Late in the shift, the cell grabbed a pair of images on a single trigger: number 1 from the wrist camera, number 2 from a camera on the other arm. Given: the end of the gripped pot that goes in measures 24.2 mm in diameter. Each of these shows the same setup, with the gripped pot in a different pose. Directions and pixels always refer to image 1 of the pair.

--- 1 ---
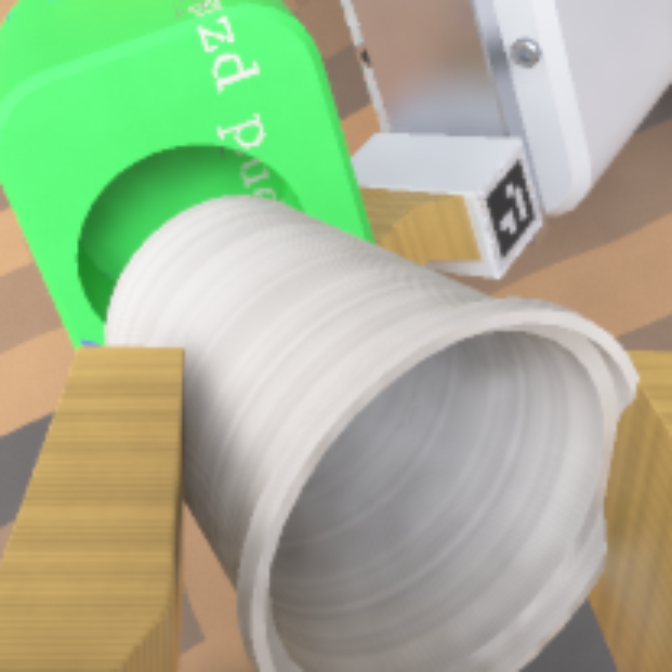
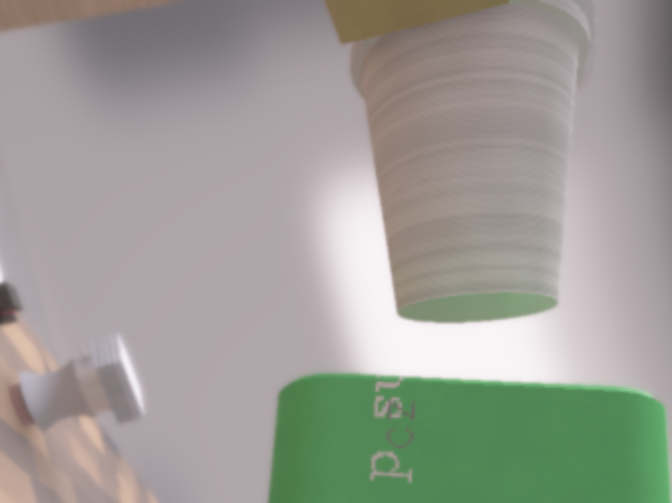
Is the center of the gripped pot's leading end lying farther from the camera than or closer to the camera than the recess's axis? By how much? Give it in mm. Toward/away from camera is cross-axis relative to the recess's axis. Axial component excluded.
closer, 2.6 mm
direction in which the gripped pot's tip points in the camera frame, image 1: [-0.49, -0.36, 0.79]

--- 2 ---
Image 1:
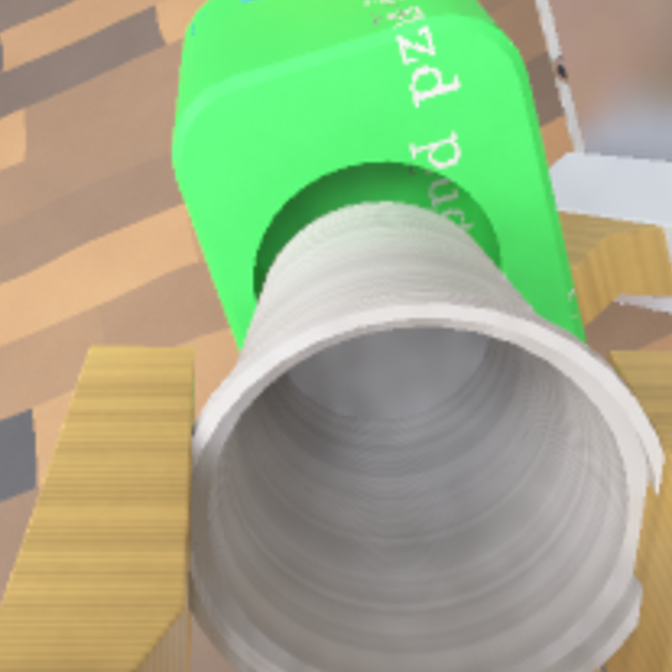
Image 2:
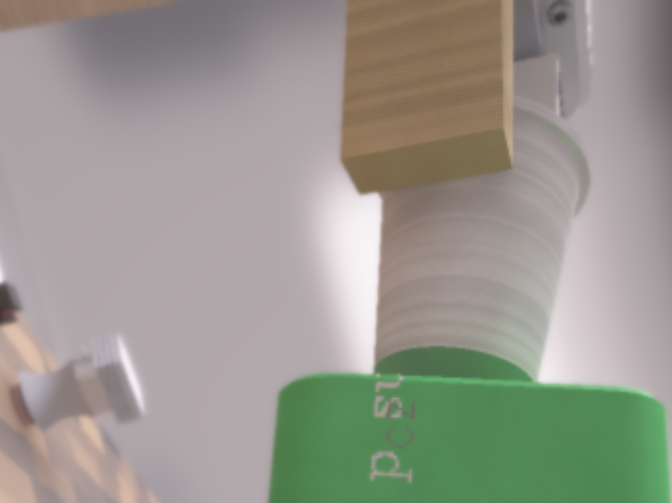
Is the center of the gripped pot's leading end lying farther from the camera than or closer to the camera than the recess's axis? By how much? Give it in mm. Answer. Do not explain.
farther, 0.5 mm
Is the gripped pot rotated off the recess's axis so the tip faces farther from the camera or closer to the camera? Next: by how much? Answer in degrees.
farther, 6°
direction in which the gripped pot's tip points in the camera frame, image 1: [0.01, -0.33, 0.94]

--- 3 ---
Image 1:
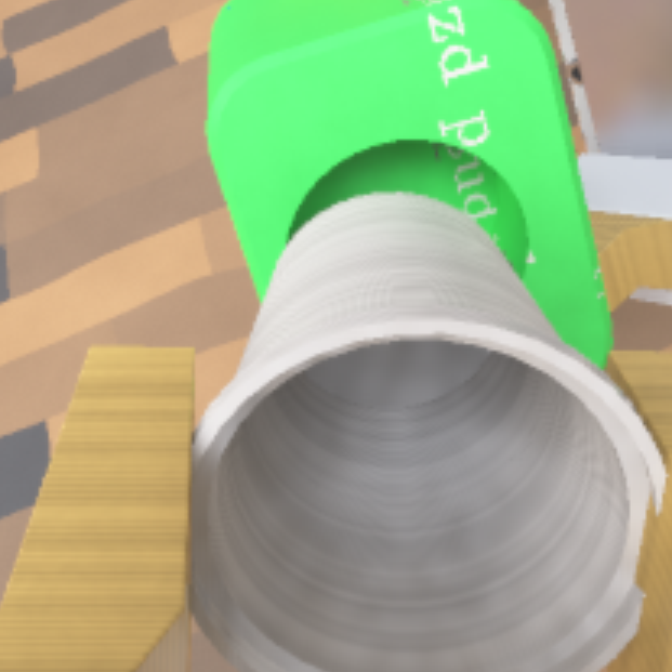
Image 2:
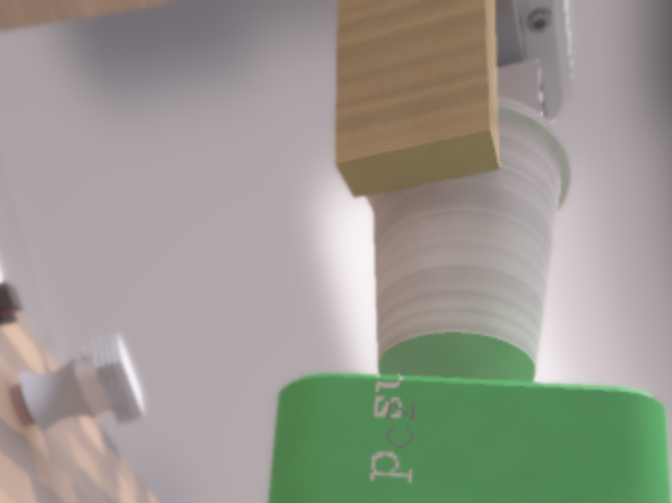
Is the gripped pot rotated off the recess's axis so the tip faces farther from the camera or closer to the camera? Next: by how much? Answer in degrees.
farther, 2°
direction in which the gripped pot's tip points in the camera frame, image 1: [0.04, -0.37, 0.93]

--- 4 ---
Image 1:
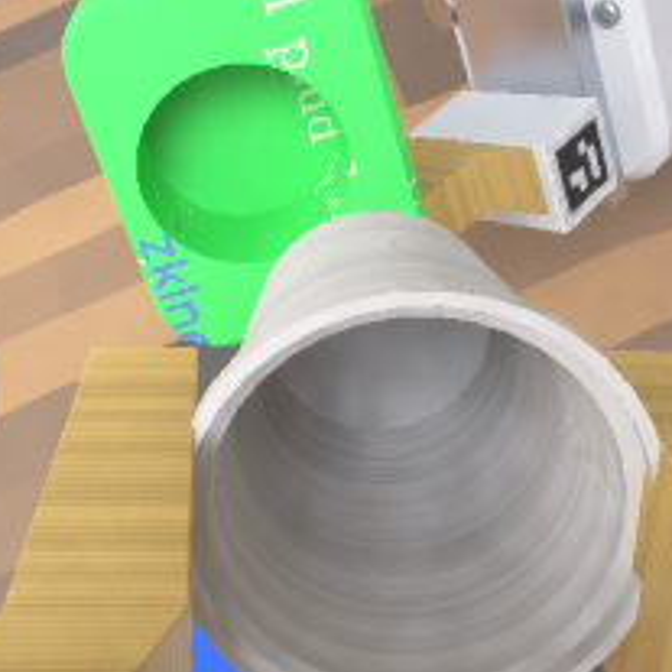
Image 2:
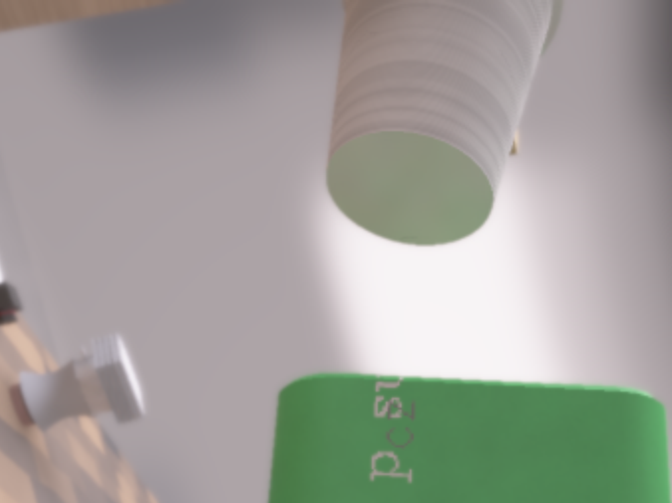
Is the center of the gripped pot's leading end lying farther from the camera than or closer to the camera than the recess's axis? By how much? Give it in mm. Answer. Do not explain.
farther, 6.9 mm
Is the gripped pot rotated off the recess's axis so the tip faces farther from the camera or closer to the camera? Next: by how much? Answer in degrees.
farther, 8°
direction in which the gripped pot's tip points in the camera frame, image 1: [0.01, -0.29, 0.96]

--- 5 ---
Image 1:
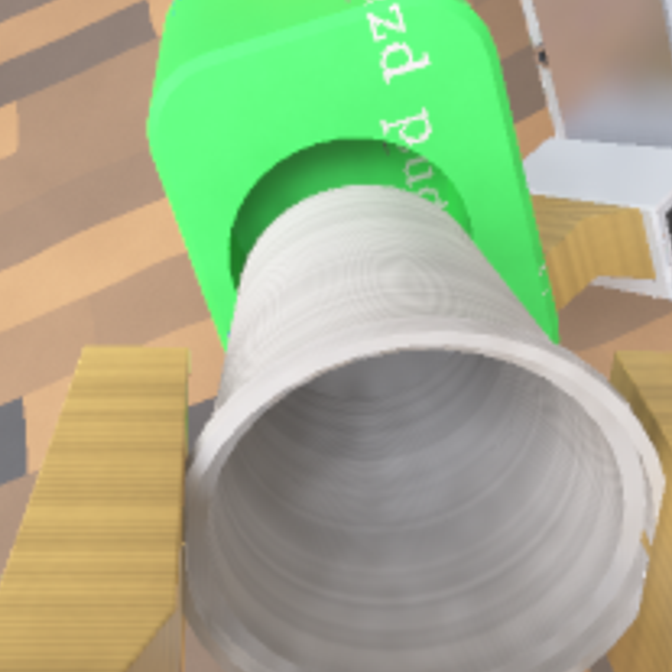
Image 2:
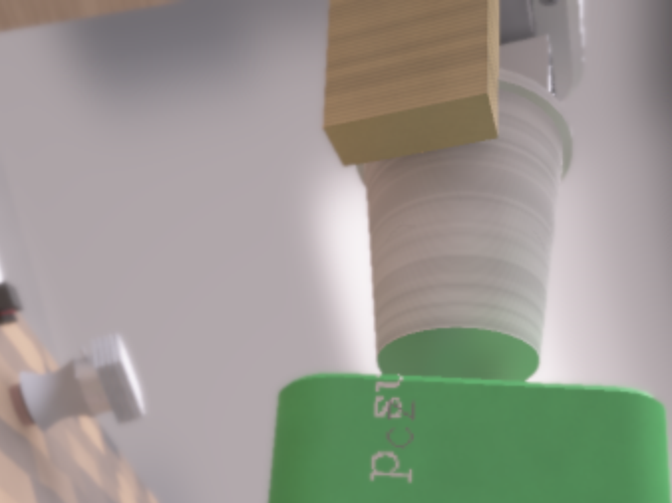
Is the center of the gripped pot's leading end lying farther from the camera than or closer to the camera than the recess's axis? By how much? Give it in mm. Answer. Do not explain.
0.0 mm
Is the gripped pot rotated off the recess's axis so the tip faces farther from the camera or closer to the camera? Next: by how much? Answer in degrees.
0°
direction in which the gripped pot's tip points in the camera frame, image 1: [-0.04, -0.41, 0.91]

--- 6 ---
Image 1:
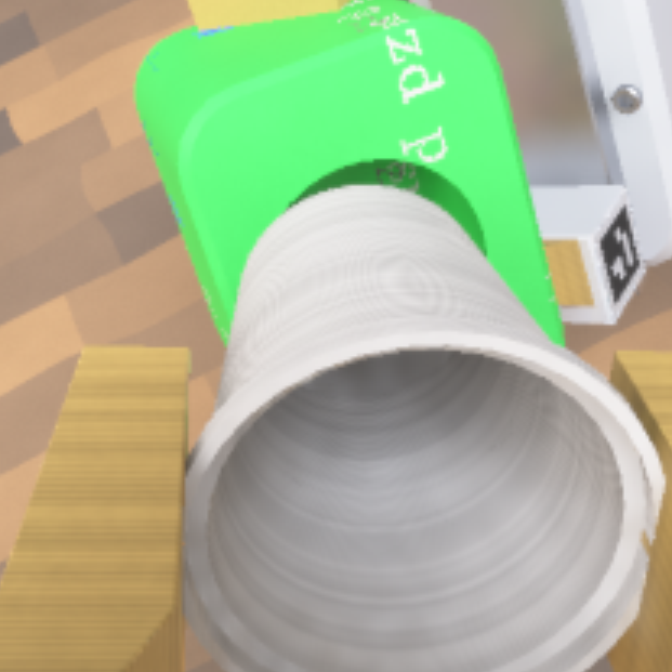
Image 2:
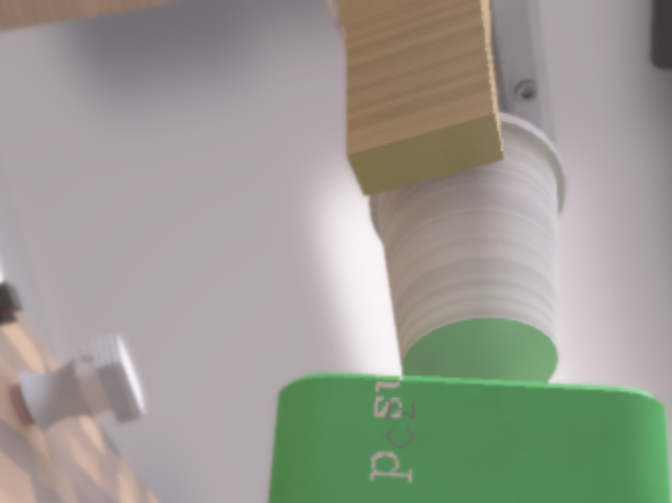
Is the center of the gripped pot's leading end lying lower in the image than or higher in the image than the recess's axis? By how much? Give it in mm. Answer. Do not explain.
higher, 2.3 mm
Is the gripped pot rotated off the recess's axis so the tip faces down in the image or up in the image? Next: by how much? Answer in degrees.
up, 6°
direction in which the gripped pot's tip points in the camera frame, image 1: [-0.04, -0.41, 0.91]
